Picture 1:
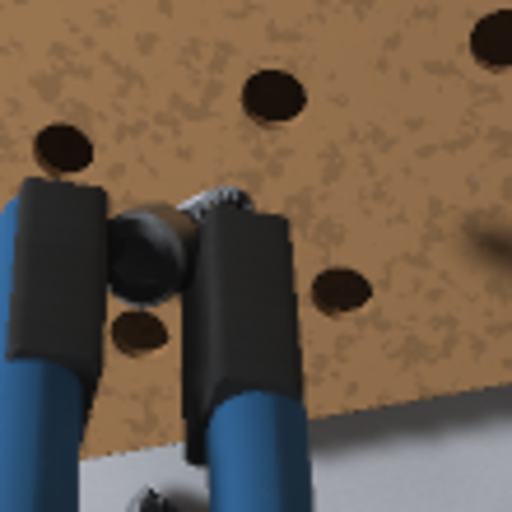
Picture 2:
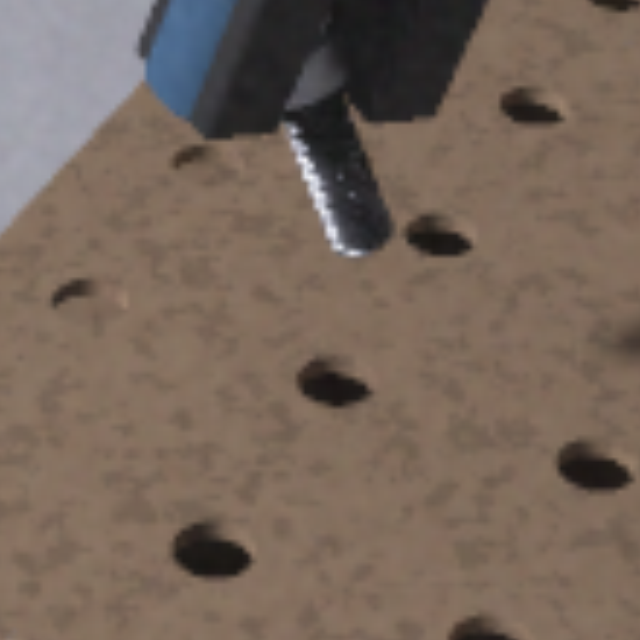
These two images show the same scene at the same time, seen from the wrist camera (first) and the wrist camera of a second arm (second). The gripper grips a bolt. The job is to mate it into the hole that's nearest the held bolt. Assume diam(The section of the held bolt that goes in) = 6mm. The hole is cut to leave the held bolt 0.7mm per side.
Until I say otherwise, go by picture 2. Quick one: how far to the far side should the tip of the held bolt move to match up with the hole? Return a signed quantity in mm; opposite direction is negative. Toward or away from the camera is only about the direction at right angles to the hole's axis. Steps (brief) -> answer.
Picture 2: tip at (363, 239), hole at (335, 381)
Picture 1: tip at (230, 212), hole at (273, 100)
Let g be the gap along the axis, d the offset away from picture 2's camera, and s the offset to the right in picture 2
s ≈ 1.7 mm
In picture 2 it looks 12.8 mm out along the axis: 0.78 g + 0.63 d = 12.8
In picture 1 it looks 12.3 mm out along the axis: 0.44 g - 0.74 d + 0.5 s = 12.3
Solving: g = 19.5 mm, d = -3.9 mm
So: 3.9
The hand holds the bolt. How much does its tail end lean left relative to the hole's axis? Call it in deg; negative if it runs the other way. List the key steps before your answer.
Tip at (363, 239)
10 mm back along its center line: (329, 150)
If it were straight, that would be at (370, 147)
The difference has a component of 40.2 px left
At about 11.36 px/mm, that's 40.2 / 11.36 = 3.5 mm
Its tail end leans asin(3.5 / 10) = 20° that way, so its tip points right
So: 20
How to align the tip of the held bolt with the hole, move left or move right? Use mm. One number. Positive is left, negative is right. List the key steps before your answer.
Tip at (363, 239), hole at (335, 381)
Gap along the axis ≈ 19.4 mm
Pushed straight in, it lands at (352, 408)
Its miss has a component of 18.7 px right
Scale that way ≈ 10.71 px/mm
Offset = 18.7 / 10.71 = 1.7 mm
So: 1.7
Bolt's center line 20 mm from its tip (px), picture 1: (149, 254)
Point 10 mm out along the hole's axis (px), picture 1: (260, 139)
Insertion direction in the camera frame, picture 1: [0.20, -0.53, 0.83]
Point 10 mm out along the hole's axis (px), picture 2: (341, 296)
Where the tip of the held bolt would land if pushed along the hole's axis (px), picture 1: (257, 129)
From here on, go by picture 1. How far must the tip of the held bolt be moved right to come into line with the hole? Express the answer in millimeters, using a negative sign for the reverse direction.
0.7
